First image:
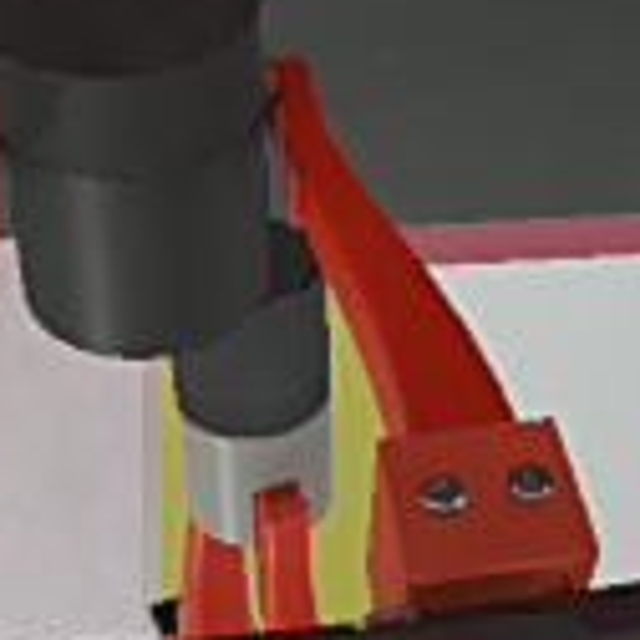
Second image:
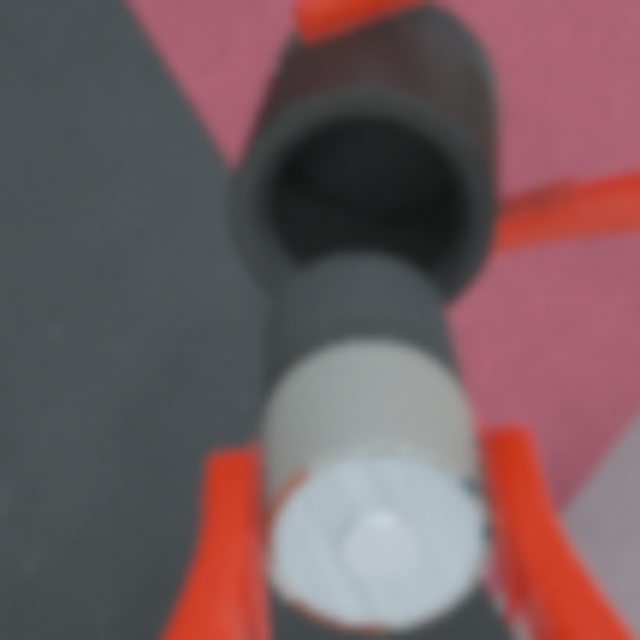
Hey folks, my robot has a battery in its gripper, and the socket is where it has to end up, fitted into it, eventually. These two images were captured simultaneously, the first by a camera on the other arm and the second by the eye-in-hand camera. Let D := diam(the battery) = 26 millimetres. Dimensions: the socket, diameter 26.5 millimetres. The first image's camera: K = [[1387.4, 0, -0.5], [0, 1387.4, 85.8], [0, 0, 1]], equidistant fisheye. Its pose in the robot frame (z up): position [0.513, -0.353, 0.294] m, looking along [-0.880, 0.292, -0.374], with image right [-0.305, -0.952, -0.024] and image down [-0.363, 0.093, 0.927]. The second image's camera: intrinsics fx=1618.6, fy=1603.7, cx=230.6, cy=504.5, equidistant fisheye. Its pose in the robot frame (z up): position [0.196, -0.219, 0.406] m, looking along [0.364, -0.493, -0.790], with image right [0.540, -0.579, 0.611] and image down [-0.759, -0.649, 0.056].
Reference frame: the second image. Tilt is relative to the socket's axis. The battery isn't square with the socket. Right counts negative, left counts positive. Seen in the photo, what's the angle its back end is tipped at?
-7°
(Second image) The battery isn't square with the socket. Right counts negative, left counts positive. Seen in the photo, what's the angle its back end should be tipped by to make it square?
7°
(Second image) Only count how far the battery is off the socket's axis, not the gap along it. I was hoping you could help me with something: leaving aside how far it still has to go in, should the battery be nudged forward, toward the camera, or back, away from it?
forward
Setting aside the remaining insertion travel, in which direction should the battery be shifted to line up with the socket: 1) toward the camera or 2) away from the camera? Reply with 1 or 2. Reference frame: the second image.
1
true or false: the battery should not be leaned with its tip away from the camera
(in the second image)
true
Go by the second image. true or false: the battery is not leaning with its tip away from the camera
false
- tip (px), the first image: (242, 258)
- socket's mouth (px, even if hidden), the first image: (146, 275)
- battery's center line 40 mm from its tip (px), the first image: (256, 453)
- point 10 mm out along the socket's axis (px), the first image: (150, 324)
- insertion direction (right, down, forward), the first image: [-0.13, -0.84, -0.53]
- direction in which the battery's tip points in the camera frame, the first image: [-0.15, -0.90, -0.41]
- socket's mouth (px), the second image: (362, 216)
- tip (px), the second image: (358, 336)
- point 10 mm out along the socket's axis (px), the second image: (357, 248)
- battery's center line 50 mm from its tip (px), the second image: (378, 543)
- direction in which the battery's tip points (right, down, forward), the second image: [0.02, -0.56, 0.83]
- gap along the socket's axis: 4.1 mm
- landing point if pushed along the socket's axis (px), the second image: (360, 322)
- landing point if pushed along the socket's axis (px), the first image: (242, 238)
